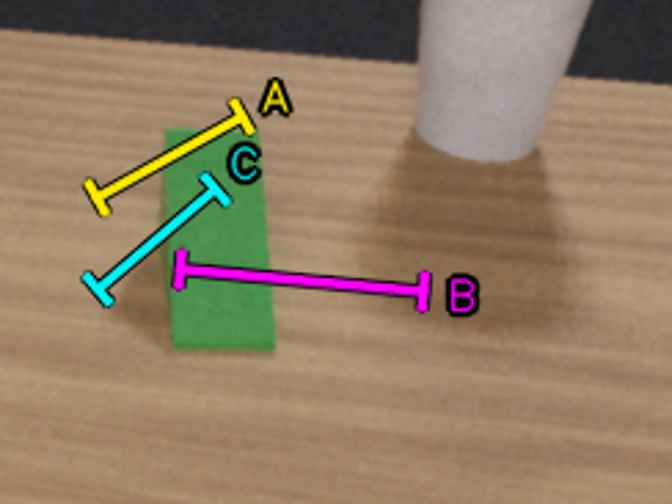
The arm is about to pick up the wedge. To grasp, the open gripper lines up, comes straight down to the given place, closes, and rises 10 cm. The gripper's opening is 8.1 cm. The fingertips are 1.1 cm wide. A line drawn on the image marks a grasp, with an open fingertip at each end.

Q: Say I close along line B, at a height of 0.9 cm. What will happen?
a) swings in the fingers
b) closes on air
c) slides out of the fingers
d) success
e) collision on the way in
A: e
